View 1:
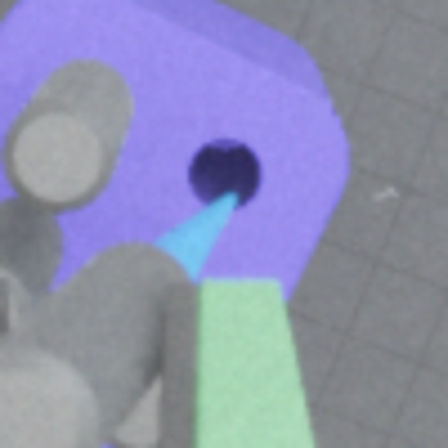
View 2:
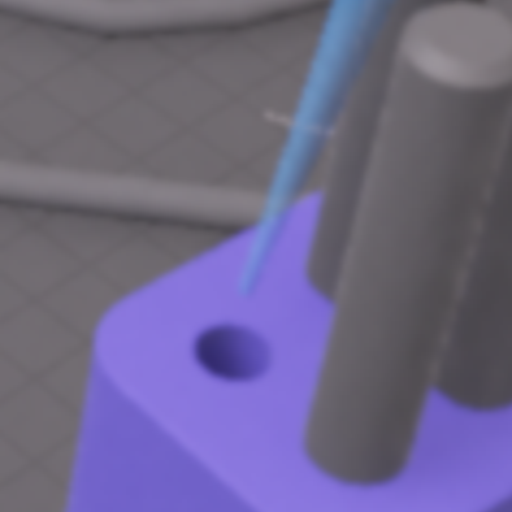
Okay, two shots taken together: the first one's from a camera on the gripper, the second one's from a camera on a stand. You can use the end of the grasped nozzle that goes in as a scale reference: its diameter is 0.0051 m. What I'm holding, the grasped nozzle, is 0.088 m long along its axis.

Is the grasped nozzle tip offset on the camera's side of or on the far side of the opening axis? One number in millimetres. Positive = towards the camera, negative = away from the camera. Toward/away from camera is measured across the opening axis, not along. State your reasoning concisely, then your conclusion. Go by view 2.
Leading end at [245, 291], opening at [232, 352]
Gap along the axis ≈ 5.0 mm
Pushed straight in, it lands at [235, 338]
Its miss has a component of 14.5 px away from the camera
Scale that way ≈ 9.53 px/mm
Offset = 14.5 / 9.53 = 1.5 mm
Answer: -1.5
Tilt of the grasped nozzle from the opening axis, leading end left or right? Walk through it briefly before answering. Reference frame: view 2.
Leading end at [245, 291]
20 mm back along its center line: [324, 96]
If it were straight, that would be at [290, 85]
The difference has a component of 35.4 px right
At about 14.98 px/mm, that's 35.4 / 14.98 = 2.4 mm
Its back end leans asin(2.4 / 20) = 7° that way, so its leading end points left
Answer: left
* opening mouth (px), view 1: [225, 174]
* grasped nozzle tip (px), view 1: [229, 200]
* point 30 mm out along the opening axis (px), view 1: [225, 222]
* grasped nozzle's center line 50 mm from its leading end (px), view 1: [134, 303]
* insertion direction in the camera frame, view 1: [0.05, -0.15, 0.99]
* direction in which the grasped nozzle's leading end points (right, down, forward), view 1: [0.17, -0.16, 0.97]
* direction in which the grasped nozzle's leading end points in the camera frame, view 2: [-0.11, 0.64, 0.76]
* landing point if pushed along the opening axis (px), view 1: [229, 193]
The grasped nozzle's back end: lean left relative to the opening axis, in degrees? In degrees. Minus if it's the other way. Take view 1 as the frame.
7
